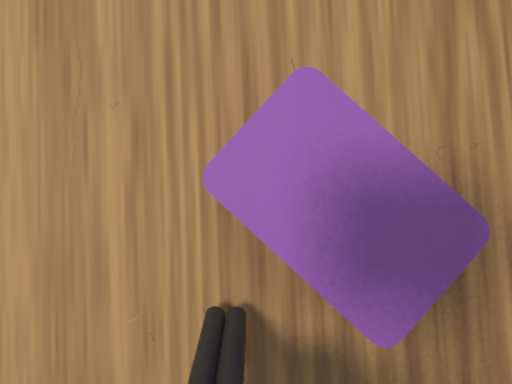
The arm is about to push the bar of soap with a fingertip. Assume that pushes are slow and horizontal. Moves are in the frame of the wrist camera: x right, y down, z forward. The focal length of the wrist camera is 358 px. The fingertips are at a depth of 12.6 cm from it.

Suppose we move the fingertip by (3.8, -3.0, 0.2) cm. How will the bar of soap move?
It slides, and turns counterclockwise by about 20° (seen from above).
